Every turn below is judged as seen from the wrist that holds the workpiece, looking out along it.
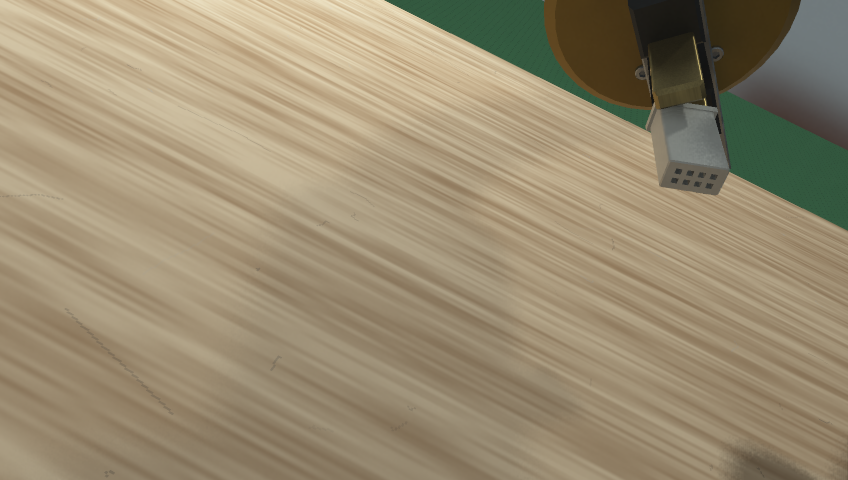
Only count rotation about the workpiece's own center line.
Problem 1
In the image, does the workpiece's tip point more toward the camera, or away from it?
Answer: Toward
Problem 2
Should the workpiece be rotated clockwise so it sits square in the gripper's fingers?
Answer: Yes
